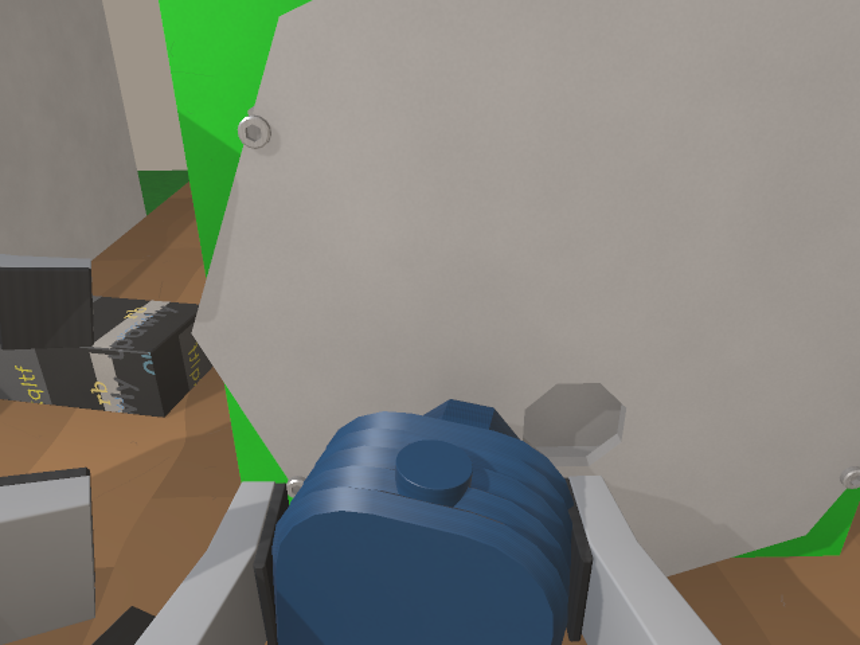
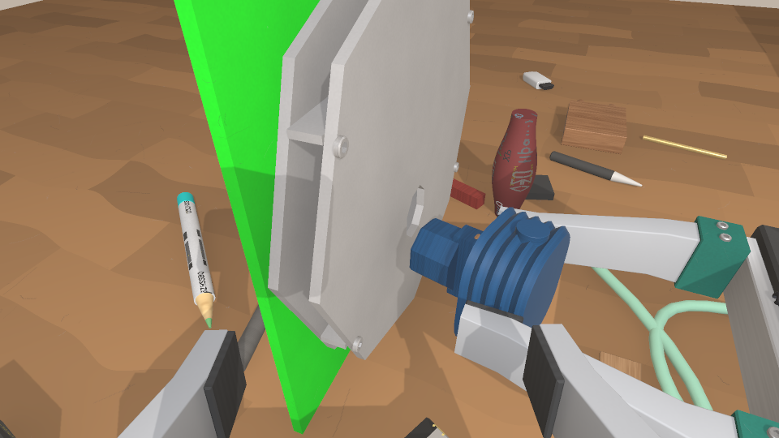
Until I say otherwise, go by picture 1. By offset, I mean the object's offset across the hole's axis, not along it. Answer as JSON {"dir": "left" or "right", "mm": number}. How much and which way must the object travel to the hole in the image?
{"dir": "right", "mm": 26}
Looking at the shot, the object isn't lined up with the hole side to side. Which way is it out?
Left
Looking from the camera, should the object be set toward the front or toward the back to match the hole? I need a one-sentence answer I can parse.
It should be set toward the back.
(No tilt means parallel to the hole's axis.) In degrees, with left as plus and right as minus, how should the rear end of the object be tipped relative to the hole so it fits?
-13.7°
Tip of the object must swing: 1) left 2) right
1
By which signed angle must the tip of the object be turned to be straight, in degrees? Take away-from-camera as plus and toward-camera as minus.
-5.2°
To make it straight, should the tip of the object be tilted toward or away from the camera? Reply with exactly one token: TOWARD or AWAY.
TOWARD
